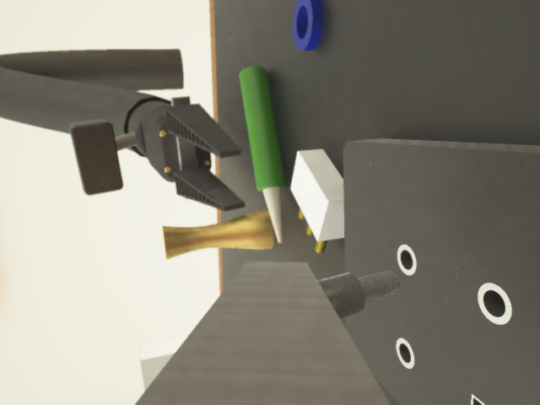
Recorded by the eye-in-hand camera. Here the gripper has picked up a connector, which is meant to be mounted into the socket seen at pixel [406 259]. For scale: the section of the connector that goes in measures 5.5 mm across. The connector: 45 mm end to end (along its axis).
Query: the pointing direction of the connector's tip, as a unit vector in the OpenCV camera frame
[0.93, -0.17, 0.32]

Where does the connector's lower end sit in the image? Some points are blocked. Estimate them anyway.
[393, 281]

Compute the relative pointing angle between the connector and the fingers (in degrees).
66.3°

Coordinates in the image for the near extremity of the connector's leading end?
[398, 280]

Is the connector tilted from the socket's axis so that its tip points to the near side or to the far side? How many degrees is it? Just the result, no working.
far side, 1.2°

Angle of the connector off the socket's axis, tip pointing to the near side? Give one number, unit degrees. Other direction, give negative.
-1.2

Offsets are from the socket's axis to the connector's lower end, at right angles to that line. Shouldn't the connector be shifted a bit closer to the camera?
No

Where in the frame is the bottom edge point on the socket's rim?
[409, 269]

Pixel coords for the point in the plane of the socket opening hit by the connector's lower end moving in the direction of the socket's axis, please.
[446, 270]

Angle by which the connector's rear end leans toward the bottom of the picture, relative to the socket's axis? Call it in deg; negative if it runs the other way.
3.7
